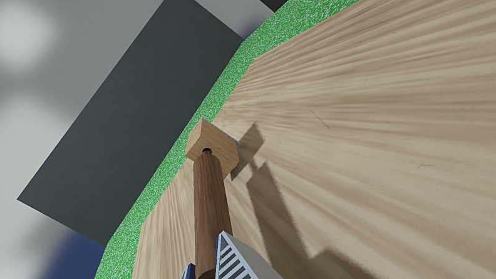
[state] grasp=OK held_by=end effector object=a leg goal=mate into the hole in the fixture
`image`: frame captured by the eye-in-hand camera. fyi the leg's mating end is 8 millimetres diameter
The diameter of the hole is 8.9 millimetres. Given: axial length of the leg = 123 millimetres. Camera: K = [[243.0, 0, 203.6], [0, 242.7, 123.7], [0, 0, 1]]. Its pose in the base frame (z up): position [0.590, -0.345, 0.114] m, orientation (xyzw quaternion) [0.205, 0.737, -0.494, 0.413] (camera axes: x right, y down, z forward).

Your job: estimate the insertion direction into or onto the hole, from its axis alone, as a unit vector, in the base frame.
[0.14, -0.99, 0.00]
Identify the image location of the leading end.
(205, 154)
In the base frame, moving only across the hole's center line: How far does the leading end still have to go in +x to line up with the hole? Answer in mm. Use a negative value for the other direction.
-1.9
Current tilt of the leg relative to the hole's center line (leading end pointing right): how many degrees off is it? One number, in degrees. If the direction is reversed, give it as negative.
-3
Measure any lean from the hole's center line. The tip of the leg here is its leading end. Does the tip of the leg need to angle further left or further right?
Further right
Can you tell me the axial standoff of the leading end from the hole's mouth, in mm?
1.6
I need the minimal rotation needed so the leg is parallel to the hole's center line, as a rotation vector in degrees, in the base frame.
[2, 0, -3]
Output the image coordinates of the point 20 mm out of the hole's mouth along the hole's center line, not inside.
(206, 163)
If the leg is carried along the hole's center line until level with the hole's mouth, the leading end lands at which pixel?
(206, 153)
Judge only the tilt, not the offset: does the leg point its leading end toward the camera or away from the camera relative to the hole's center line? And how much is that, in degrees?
1° away
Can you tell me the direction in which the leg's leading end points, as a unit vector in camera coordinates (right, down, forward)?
[-0.03, -0.32, 0.95]
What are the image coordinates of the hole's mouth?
(207, 152)
